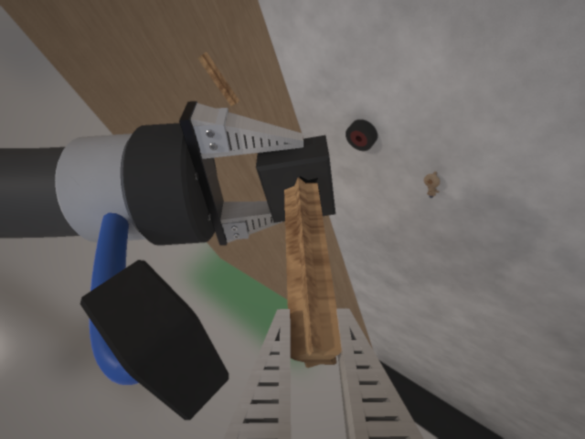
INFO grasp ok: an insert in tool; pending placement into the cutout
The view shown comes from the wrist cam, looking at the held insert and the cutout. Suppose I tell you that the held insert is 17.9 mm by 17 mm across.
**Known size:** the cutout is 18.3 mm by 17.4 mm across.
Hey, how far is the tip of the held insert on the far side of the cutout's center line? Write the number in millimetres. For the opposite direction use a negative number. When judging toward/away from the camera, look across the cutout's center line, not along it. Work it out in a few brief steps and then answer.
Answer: Tip at (301,189), cutout at (306,186)
Gap along the axis ≈ 18.6 mm
Pushed straight in, it lands at (300,169)
Its miss has a component of 18.0 px closer to the camera
Scale that way ≈ 1.35 px/mm
Offset = 18.0 / 1.35 = 13.3 mm
Answer: -13.3
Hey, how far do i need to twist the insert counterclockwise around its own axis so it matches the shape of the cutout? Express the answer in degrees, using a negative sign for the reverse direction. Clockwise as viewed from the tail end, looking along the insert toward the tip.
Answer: 15
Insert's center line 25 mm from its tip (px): (304,223)
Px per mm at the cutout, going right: 1.6
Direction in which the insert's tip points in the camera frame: [-0.04, -0.71, 0.71]
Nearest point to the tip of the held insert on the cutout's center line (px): (308,207)
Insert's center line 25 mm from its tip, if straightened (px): (303,223)
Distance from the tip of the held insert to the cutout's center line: 13.7 mm
